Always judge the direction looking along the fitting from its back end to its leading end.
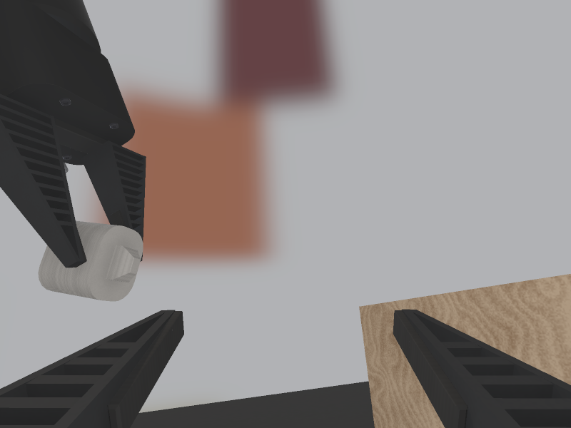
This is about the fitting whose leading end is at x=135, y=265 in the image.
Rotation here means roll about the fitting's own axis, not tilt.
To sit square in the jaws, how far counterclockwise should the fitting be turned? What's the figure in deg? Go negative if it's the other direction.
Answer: -11
